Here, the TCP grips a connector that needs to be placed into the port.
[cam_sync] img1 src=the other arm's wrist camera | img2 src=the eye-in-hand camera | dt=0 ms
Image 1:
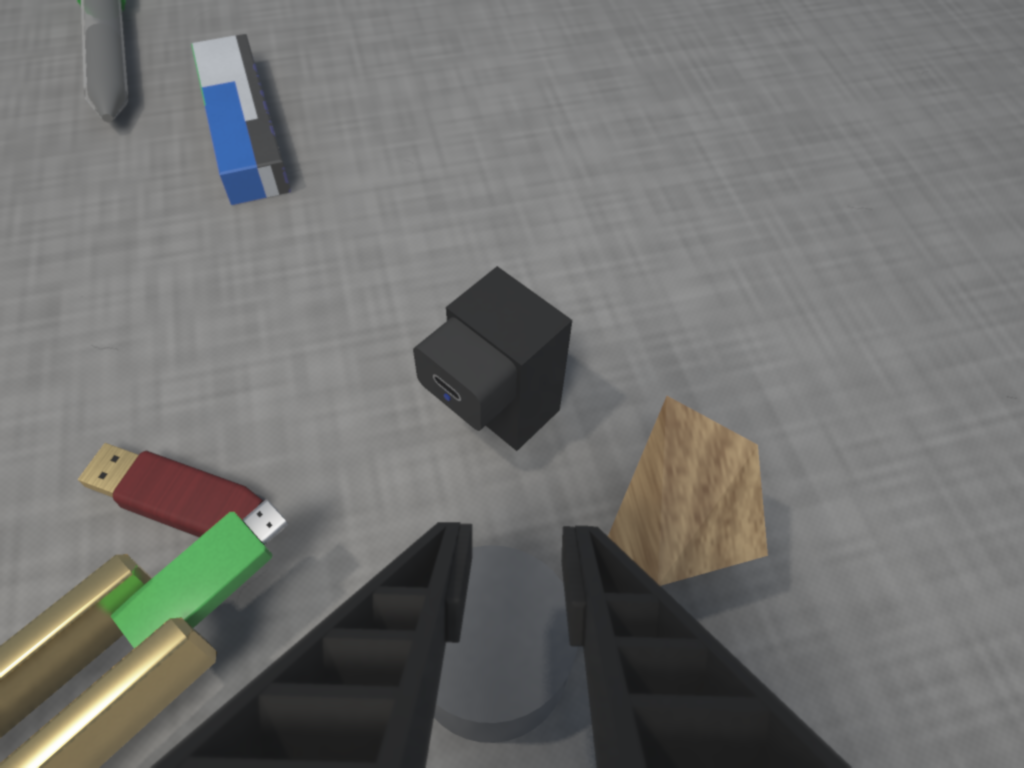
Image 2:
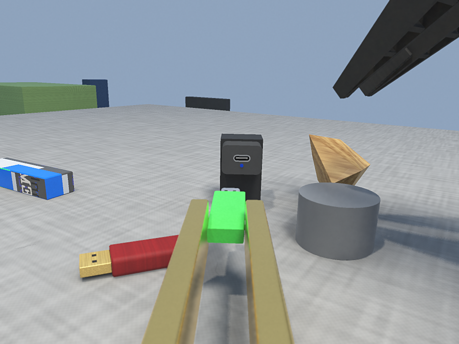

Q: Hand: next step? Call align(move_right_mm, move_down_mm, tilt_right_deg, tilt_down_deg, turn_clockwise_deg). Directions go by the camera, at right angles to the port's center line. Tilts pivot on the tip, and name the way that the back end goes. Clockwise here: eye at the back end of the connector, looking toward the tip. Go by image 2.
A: align(5.8, -3.4, 2, -6, 1)
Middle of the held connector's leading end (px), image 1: (278, 511)
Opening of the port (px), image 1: (446, 387)
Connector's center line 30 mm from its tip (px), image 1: (166, 608)
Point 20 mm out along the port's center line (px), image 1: (385, 439)
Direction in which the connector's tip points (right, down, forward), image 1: [0.70, -0.64, 0.32]
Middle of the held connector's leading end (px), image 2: (230, 190)
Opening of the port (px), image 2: (241, 158)
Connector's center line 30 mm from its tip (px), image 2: (226, 223)
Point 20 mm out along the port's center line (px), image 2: (242, 167)
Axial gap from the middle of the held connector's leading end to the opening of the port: 0.0479 m
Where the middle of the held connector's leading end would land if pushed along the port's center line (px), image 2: (231, 164)
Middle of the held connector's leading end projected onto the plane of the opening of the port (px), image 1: (431, 381)
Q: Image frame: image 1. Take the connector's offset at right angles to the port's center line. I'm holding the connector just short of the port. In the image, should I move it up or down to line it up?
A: down
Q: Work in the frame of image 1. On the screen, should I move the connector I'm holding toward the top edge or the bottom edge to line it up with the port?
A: bottom
